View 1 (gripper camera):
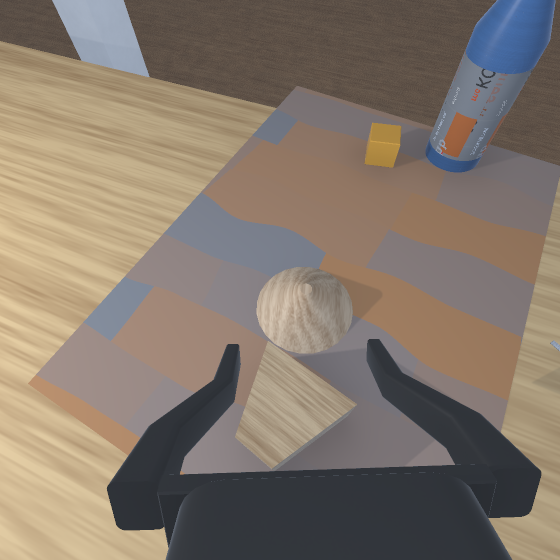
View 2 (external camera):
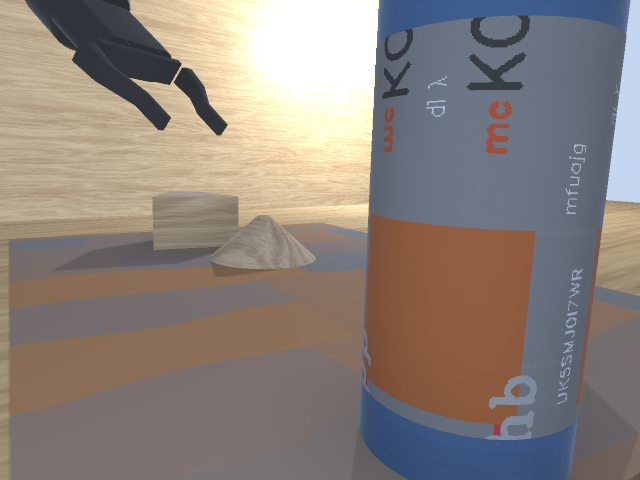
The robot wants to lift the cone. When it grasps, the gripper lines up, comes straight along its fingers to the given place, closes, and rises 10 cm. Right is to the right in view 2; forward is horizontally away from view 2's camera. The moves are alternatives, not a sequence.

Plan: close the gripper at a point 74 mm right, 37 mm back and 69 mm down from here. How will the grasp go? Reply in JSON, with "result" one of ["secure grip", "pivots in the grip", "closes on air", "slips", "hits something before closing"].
{"result": "slips"}

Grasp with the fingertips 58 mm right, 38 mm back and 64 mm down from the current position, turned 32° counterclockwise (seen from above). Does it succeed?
No.

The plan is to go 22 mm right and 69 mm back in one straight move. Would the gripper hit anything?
No

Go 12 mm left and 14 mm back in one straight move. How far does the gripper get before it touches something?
All the way

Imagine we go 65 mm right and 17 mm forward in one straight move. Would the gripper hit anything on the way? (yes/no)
no
